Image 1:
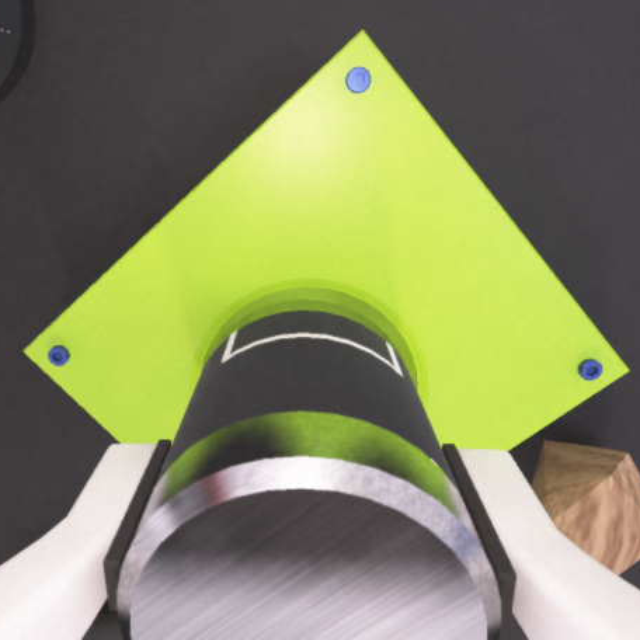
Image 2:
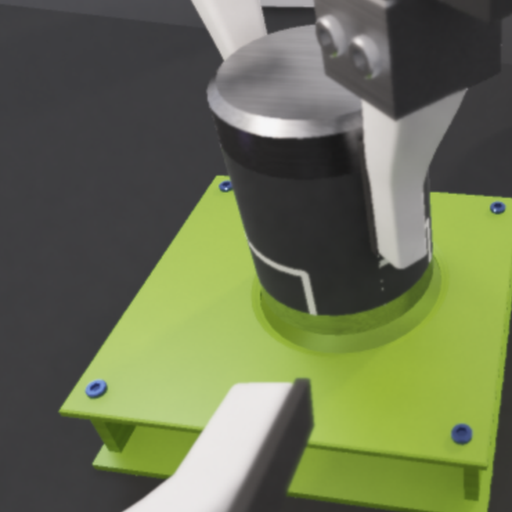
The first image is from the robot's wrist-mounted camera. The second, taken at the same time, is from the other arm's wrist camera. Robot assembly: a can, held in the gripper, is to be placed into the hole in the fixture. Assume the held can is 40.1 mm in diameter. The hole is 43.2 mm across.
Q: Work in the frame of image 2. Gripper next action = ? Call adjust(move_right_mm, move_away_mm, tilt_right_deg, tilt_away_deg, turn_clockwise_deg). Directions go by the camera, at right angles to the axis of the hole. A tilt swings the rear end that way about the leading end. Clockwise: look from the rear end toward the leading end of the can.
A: adjust(0.3, 1.0, 0, 0, 0)
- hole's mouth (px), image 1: (307, 393)
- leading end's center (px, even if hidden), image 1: (304, 395)
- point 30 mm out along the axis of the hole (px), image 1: (310, 485)
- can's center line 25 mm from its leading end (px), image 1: (304, 470)
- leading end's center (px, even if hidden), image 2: (348, 274)
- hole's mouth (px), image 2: (351, 279)
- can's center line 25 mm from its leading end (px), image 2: (335, 191)
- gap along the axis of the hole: 2.6 mm
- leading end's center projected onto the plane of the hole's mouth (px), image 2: (350, 282)
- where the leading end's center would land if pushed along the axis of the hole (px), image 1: (304, 389)
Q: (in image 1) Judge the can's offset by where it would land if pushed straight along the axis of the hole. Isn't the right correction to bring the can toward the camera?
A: No
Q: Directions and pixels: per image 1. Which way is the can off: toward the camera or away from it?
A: Toward the camera, 0.8 mm.
